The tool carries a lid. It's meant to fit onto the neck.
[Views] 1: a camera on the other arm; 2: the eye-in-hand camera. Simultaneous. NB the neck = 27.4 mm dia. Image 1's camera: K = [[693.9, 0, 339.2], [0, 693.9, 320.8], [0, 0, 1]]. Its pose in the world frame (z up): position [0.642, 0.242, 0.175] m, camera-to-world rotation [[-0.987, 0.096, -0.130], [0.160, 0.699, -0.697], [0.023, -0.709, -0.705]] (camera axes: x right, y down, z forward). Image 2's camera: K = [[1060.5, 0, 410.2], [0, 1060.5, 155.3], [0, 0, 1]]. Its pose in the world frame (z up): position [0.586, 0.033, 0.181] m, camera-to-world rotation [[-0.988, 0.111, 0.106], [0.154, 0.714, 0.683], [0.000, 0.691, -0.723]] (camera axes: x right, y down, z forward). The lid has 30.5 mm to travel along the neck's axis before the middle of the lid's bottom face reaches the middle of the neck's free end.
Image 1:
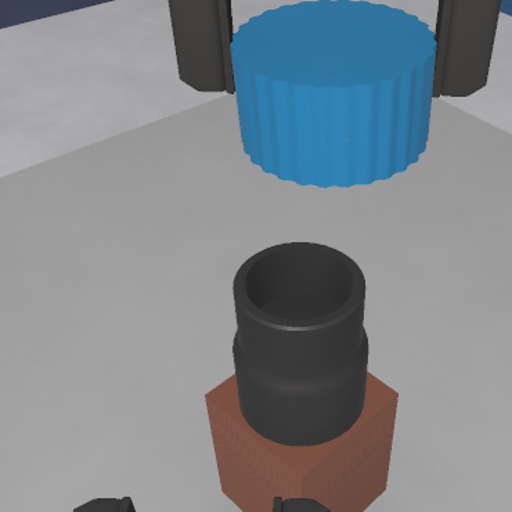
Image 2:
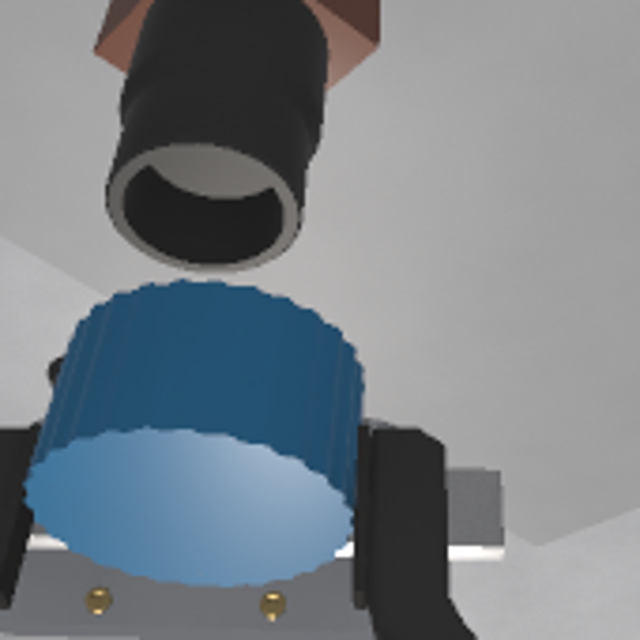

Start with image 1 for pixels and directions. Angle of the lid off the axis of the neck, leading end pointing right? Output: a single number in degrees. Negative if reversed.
1.8
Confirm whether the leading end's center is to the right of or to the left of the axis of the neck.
Right
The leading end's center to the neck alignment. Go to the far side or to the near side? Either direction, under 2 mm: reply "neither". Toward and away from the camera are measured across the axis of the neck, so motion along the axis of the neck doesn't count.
Near side
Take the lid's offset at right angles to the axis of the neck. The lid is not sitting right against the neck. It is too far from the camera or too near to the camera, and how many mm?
Too far from the camera, by 6 mm.
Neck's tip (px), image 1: (299, 281)
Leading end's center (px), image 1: (334, 134)
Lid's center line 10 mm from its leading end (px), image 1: (334, 82)
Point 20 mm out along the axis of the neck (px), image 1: (297, 201)
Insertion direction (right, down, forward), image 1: [-0.02, 0.71, 0.70]
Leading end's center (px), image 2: (218, 372)
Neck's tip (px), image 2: (204, 212)
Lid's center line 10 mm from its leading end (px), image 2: (203, 450)
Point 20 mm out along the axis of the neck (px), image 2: (181, 329)
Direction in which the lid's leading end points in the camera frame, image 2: [0.03, -0.70, 0.72]
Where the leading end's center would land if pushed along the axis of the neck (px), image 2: (247, 183)
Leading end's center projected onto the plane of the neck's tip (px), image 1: (332, 263)
